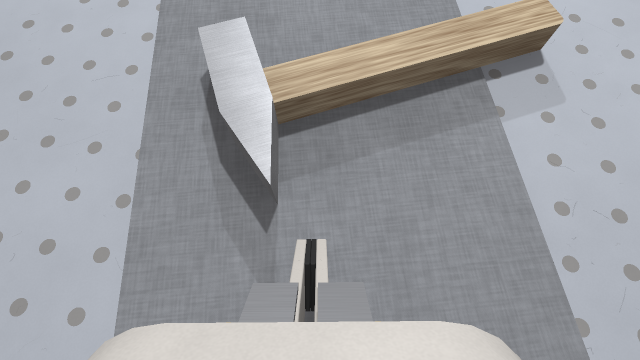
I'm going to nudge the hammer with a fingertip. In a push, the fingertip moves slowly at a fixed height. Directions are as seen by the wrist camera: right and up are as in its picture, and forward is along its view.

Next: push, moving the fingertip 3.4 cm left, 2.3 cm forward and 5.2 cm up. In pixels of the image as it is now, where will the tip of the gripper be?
(247, 149)

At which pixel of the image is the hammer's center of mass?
(262, 90)

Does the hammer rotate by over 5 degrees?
Yes.

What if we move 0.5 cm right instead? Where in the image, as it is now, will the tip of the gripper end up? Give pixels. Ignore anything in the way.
(323, 259)

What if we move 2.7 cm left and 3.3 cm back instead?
(232, 282)
